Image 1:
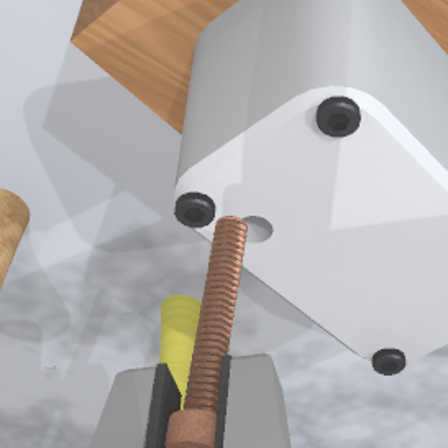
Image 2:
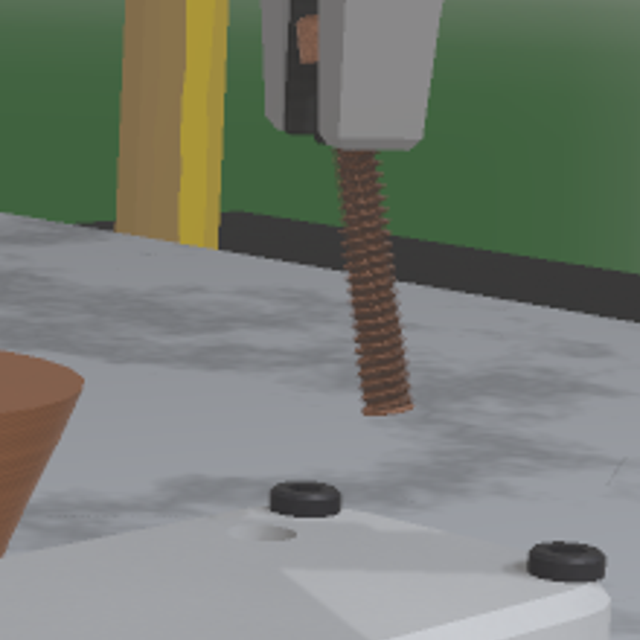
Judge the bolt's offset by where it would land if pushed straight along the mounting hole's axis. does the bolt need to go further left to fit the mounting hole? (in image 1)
no
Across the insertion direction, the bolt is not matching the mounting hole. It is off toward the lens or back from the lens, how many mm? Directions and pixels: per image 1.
Toward the lens, 11.2 mm.
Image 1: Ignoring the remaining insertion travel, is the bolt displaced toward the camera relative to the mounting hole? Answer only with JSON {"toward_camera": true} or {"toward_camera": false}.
{"toward_camera": true}
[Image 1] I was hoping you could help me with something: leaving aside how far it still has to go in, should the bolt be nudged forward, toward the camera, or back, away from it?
back
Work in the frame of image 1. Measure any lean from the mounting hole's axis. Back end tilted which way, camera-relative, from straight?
Away from the camera.
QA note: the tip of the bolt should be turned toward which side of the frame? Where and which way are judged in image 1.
Left
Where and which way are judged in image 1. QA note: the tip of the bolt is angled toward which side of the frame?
Right
